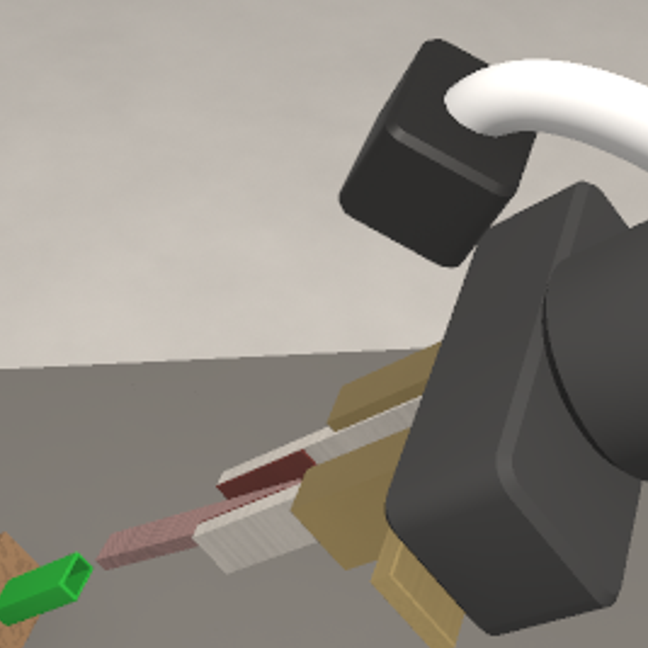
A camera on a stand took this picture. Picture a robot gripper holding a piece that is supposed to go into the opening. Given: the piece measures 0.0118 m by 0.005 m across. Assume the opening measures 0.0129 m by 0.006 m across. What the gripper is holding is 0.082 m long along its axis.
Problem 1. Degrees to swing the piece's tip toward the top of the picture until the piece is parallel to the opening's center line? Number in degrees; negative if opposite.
-4
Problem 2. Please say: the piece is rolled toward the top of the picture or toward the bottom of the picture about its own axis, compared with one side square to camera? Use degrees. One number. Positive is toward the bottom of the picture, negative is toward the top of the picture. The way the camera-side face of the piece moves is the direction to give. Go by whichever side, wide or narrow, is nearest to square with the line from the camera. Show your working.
Across its tip, its midline runs from [103, 546] to [113, 557]
Square to the camera, that would run from [106, 544] to [110, 559]
So it's rolled about 35° toward the bottom of the picture
Answer: 35
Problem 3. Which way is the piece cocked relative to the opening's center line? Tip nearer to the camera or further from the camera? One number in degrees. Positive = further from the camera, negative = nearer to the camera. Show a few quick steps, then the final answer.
If it were straight, the piece would be seen about 46° from end-on
It's seen about 40° from end-on
Its back end leans 46 - 40 = 6° nearer to the camera, so its tip points further from the camera
Answer: 6
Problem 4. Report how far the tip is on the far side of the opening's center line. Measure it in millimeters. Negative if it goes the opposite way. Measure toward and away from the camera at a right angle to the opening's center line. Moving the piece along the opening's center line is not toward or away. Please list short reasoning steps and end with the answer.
Tip at [108, 552], opening at [77, 576]
Gap along the axis ≈ 10.8 mm
Pushed straight in, it lands at [86, 560]
Its miss has a component of 13.7 px further from the camera
Scale that way ≈ 2.2 px/mm
Offset = 13.7 / 2.2 = 6.2 mm
Answer: 6.2
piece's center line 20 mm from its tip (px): [148, 540]
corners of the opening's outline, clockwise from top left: [78, 555], [90, 568], [75, 596], [63, 584]
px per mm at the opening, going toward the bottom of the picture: 3.1
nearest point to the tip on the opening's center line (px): [99, 567]
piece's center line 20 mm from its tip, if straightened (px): [151, 534]
